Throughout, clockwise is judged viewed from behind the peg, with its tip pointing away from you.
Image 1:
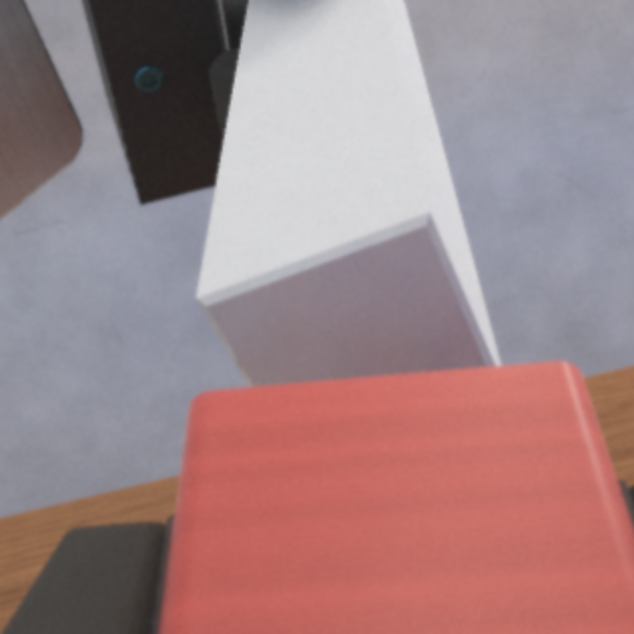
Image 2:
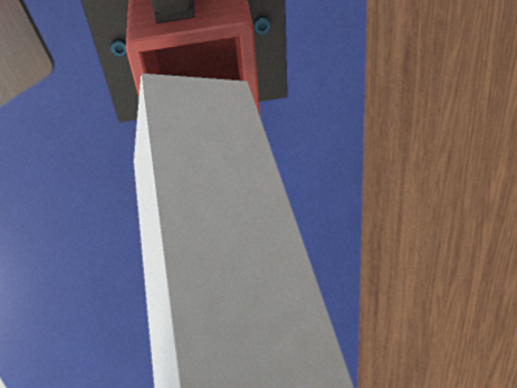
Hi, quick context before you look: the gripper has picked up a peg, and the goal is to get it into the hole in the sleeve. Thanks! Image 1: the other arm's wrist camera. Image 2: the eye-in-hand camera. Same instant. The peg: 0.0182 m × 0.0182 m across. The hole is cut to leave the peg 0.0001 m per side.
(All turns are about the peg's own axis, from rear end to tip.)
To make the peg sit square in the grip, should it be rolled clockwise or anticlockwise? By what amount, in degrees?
17° anticlockwise
